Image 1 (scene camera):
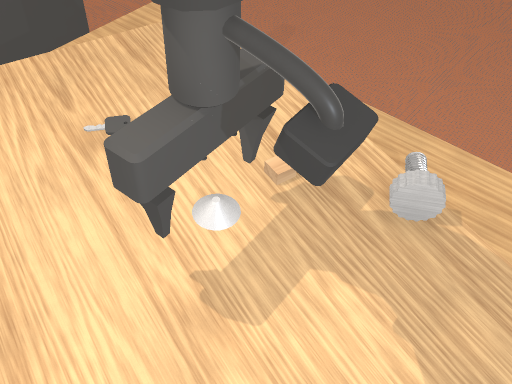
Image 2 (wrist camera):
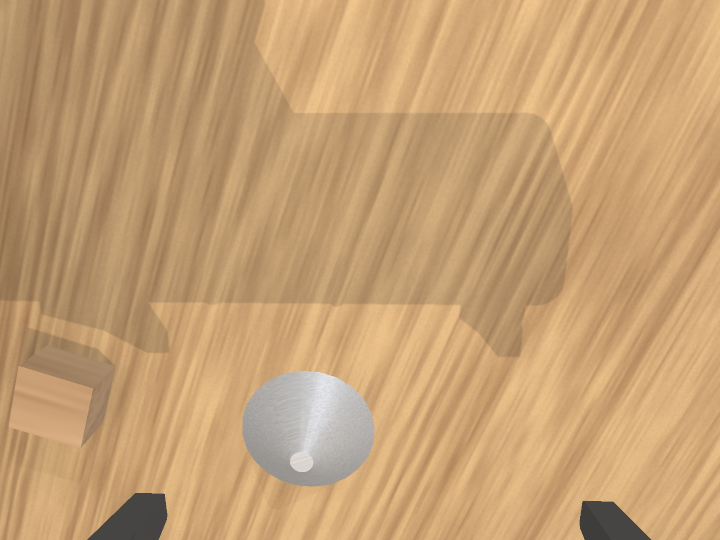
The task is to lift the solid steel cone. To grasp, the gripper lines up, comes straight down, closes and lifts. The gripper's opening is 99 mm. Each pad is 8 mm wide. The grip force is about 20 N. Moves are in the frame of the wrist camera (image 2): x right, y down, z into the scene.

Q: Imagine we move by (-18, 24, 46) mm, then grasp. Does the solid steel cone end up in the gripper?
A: No.

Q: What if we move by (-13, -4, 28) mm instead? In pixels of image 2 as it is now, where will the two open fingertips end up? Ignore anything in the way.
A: (156, 447) and (494, 453)

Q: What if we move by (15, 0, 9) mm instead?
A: (236, 489) and (624, 495)
